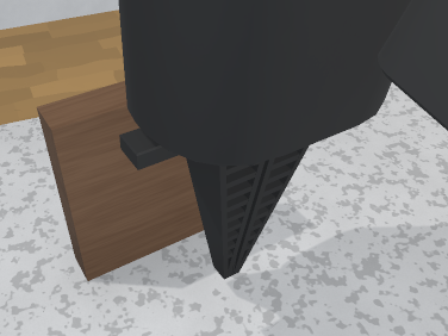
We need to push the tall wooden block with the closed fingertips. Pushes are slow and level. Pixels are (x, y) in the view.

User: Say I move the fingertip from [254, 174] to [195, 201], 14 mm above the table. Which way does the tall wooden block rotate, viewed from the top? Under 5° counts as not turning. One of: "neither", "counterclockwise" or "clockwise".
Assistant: neither
